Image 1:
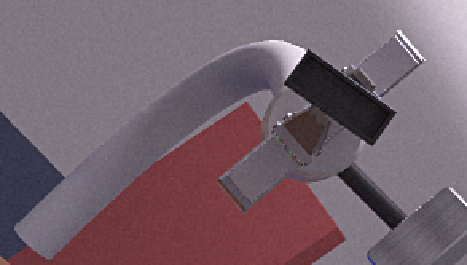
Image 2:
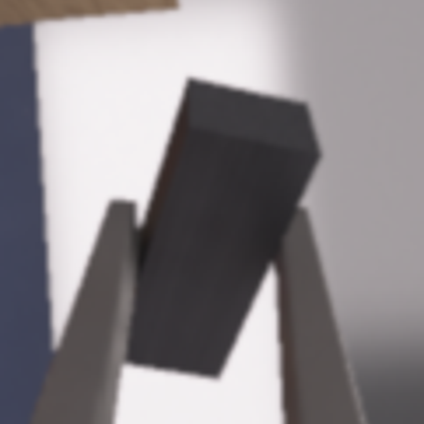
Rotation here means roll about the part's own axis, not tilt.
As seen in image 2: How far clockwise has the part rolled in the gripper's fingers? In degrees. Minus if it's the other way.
+14
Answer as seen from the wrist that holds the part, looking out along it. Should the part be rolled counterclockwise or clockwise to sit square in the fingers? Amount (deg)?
counterclockwise, 14°
